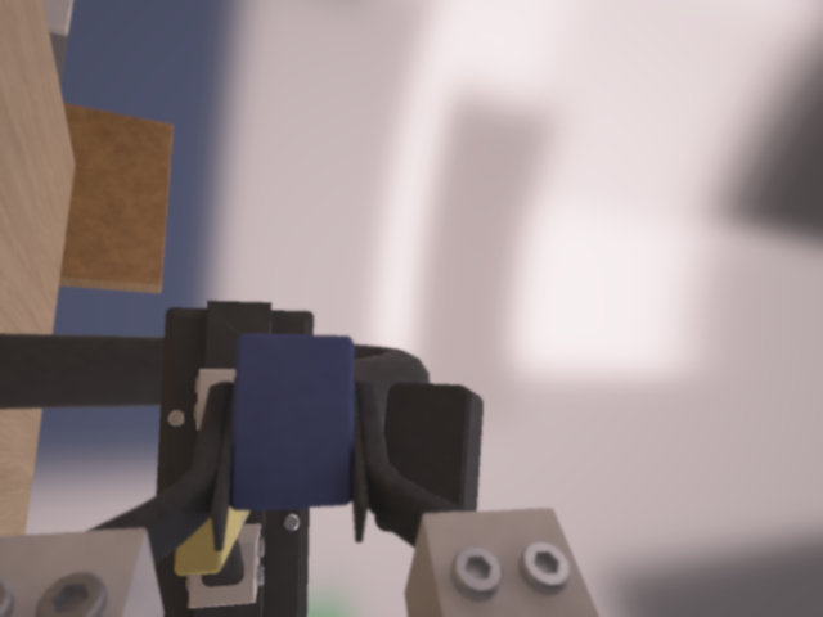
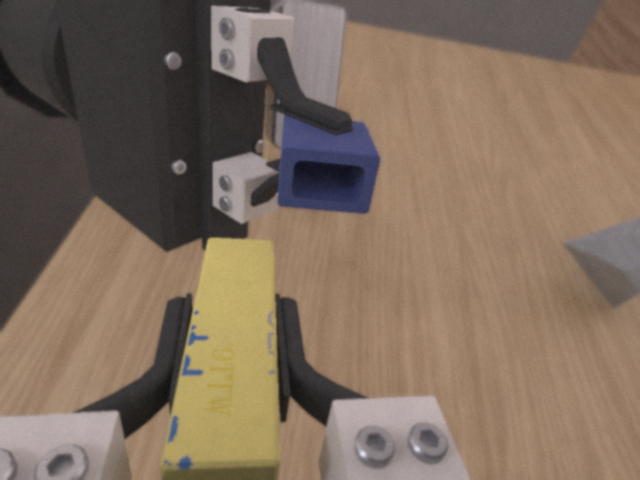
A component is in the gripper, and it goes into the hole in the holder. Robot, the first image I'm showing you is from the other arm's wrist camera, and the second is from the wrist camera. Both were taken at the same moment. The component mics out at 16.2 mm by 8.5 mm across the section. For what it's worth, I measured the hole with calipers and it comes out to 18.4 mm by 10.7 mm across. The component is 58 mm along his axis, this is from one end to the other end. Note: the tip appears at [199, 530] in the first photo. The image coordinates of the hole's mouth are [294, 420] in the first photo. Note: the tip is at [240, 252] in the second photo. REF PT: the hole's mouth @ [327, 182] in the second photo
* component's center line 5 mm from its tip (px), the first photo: [204, 524]
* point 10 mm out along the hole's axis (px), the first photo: [294, 420]
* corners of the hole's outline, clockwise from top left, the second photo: [294, 159], [366, 166], [358, 203], [290, 197]
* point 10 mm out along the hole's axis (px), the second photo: [330, 200]
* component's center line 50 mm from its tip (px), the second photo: [225, 431]
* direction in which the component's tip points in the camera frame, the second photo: [-0.11, -0.54, 0.84]
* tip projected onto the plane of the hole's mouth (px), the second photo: [244, 232]
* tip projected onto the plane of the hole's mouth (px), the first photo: [190, 540]
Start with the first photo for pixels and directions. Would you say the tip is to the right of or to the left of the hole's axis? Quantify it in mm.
left, 17.1 mm
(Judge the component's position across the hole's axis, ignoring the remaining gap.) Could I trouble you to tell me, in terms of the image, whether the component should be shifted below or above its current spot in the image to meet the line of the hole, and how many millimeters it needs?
Above, 21.0 mm
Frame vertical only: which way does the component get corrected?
Toward the top
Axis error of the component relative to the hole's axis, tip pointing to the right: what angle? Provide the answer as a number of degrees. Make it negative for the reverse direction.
-1
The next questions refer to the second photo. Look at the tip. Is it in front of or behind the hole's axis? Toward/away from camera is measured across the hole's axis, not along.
behind
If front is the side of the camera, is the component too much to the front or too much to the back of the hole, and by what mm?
Too much to the back, 16.2 mm.
